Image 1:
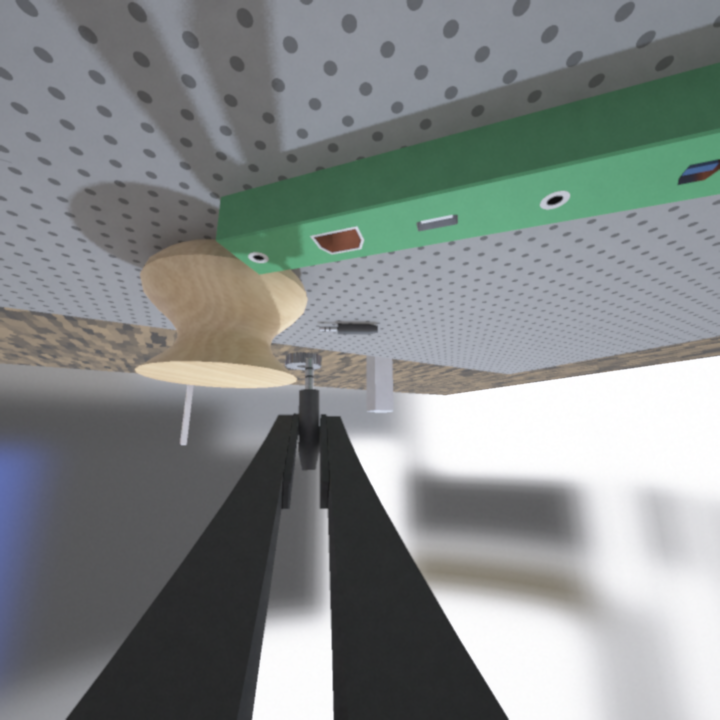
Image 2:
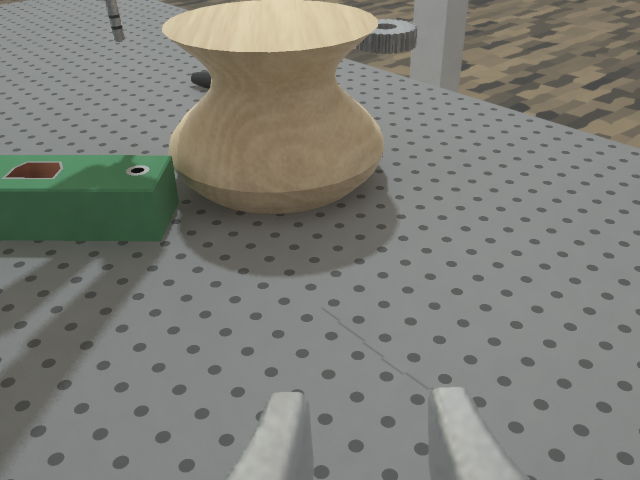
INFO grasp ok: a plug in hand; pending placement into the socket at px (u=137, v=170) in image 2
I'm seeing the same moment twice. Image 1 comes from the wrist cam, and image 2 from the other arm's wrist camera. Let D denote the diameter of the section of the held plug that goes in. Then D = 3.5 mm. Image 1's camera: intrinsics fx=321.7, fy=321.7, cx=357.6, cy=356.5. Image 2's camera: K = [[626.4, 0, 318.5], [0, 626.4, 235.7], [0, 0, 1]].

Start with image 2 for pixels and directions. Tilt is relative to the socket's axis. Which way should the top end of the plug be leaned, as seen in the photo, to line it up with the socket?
Right

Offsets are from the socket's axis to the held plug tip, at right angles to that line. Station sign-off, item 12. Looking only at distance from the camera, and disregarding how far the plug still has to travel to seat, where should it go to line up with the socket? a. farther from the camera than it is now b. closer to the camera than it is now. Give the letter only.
b

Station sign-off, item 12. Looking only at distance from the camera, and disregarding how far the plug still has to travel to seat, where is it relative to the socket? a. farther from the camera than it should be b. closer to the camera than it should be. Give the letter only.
a
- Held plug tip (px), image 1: (309, 358)
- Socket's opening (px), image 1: (258, 257)
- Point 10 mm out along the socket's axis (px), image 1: (256, 282)
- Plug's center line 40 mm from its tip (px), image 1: (309, 456)
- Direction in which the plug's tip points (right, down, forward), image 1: [-0.04, -0.96, 0.28]
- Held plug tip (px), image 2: (120, 41)
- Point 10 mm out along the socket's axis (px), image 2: (132, 141)
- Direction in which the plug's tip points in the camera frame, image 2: [0.06, 0.83, 0.56]
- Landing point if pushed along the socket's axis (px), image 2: (136, 135)
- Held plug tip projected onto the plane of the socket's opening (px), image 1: (311, 286)

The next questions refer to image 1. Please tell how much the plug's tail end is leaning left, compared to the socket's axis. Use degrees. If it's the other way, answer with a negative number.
-1

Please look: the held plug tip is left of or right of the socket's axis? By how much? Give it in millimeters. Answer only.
Right, 22 mm

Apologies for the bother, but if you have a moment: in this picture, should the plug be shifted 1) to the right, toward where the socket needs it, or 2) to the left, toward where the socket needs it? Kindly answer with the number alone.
2

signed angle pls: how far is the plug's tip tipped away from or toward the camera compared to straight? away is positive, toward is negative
+3°
